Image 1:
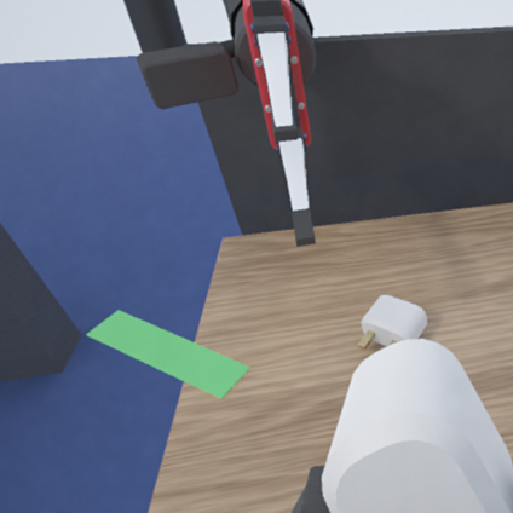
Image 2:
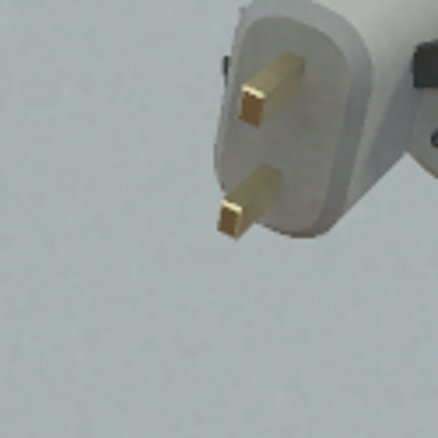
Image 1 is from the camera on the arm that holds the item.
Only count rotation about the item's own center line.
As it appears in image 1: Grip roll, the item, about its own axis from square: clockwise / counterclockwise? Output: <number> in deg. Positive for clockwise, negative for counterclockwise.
-27
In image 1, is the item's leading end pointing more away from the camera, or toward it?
away
